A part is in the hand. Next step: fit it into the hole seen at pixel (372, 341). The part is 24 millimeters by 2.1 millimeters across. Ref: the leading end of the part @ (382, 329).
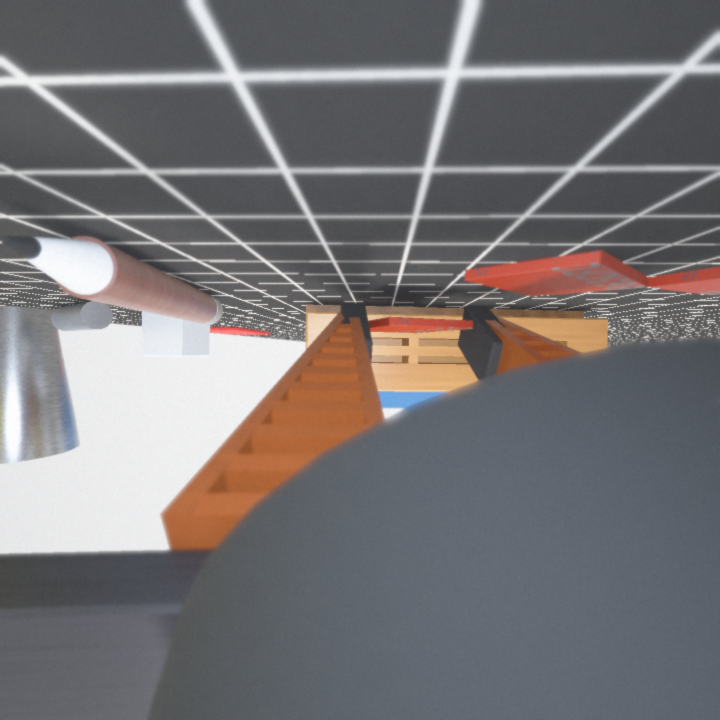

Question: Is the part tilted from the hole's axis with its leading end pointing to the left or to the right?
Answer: Left
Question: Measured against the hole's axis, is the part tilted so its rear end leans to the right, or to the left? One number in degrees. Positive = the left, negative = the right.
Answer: -16
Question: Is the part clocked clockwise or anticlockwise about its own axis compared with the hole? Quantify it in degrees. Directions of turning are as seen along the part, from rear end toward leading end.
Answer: 0°
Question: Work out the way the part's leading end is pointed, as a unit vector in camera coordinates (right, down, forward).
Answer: [-0.35, -0.02, 0.94]
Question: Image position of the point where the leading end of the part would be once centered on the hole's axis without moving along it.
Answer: (374, 341)
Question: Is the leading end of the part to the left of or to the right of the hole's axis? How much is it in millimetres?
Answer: 2.8 mm right
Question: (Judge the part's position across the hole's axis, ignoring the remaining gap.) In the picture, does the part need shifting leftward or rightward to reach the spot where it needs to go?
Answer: It needs shifting leftward.
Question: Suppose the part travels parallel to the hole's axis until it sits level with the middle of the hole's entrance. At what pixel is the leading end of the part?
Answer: (381, 329)
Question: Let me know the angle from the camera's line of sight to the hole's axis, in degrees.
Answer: 6
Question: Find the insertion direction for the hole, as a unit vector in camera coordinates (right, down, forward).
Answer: [-0.08, -0.03, 1.00]
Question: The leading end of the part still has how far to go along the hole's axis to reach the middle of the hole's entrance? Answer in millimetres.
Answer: Hard to tell from nearly end-on: probably 0 to 12 mm. A look from the side would help.
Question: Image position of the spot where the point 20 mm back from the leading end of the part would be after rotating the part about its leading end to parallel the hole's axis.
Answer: (392, 325)
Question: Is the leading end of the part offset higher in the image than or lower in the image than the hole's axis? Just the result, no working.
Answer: Higher
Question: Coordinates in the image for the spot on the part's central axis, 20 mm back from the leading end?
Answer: (411, 325)
